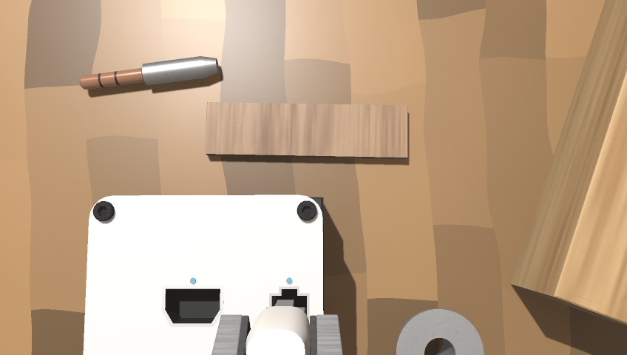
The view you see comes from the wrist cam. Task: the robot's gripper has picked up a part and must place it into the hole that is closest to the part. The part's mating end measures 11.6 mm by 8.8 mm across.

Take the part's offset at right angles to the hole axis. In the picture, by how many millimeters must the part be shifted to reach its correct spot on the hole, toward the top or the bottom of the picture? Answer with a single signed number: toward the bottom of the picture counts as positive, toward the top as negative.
-0.8 mm
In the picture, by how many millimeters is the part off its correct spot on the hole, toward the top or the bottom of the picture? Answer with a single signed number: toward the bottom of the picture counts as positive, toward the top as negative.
+0.8 mm
